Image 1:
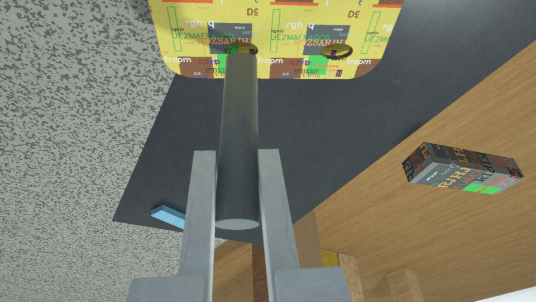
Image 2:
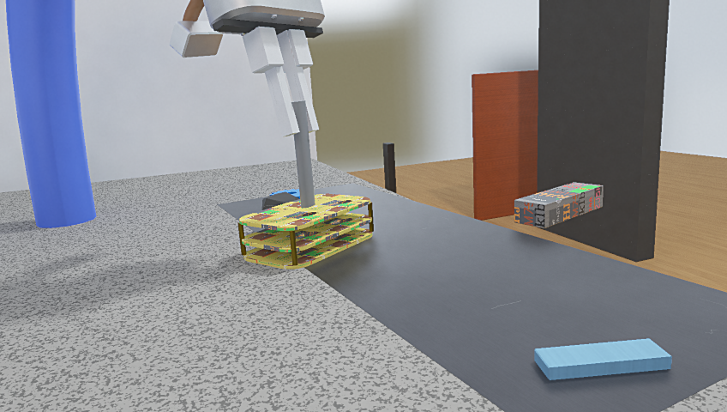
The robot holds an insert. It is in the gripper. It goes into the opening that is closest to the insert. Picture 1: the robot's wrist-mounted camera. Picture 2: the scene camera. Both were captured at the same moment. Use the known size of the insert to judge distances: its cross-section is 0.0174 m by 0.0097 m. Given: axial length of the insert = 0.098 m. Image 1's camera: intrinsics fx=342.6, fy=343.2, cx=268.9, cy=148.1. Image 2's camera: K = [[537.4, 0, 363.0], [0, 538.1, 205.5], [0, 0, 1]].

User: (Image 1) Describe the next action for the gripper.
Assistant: It's lined up and straight, so push it straight in.

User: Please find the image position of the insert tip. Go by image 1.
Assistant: [241, 59]

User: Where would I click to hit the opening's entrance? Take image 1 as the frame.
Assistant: [241, 50]

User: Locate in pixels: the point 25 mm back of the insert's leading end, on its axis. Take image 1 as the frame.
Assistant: [240, 91]

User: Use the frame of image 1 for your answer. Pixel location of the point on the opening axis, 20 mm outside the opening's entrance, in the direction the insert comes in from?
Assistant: [241, 73]

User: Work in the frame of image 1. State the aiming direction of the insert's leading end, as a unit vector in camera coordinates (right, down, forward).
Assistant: [-0.03, -0.80, 0.60]

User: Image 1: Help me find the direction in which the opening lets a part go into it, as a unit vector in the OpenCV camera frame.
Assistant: [-0.06, -0.79, 0.61]

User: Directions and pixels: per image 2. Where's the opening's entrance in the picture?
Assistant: [308, 214]

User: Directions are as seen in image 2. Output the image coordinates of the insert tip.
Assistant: [308, 205]

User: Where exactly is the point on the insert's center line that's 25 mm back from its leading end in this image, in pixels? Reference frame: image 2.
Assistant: [305, 180]

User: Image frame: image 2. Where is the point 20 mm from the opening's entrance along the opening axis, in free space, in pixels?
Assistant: [307, 193]

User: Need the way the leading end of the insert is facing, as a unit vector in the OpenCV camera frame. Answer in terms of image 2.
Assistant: [0.07, 0.96, 0.25]

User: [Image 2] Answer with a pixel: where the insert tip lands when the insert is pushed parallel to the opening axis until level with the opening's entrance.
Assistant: [308, 214]

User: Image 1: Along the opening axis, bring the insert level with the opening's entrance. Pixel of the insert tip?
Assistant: [241, 50]
